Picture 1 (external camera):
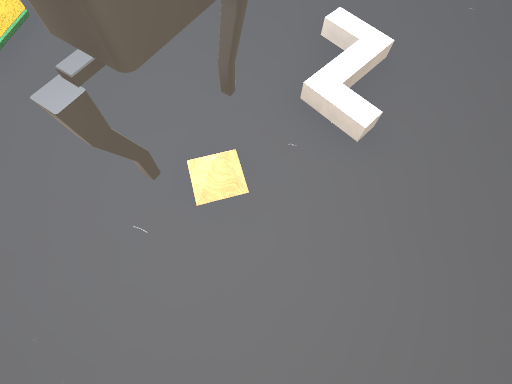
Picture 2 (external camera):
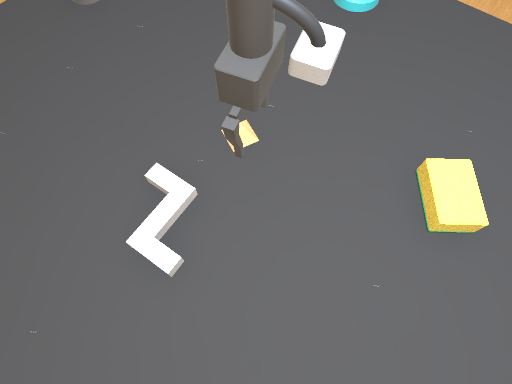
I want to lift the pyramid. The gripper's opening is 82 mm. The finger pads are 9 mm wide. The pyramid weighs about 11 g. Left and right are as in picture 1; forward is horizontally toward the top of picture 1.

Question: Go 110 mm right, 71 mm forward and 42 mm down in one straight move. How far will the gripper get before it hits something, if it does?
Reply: About 39 mm
